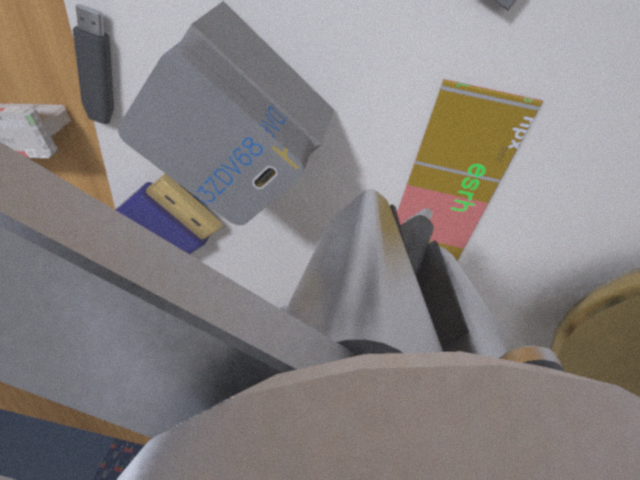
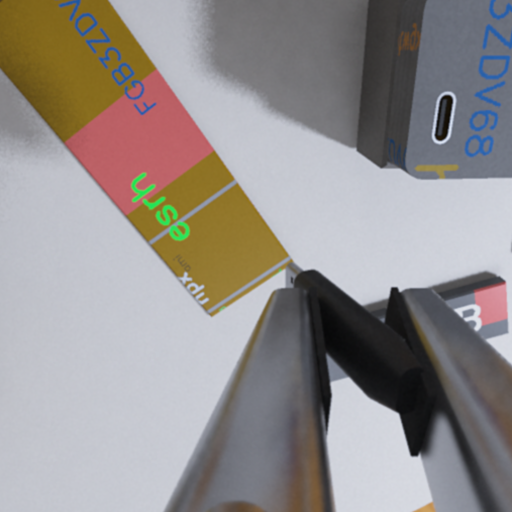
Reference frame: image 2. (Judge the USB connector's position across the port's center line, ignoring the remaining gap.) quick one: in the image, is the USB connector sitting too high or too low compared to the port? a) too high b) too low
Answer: b
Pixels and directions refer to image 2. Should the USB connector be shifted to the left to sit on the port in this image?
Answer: No
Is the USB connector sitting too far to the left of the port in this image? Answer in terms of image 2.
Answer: Yes
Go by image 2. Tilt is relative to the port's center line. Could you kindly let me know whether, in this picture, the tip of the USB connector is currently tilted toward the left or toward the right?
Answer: The tip is tilted toward the left.
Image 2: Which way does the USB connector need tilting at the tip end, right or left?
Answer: Right
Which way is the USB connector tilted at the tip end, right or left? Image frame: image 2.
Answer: Left
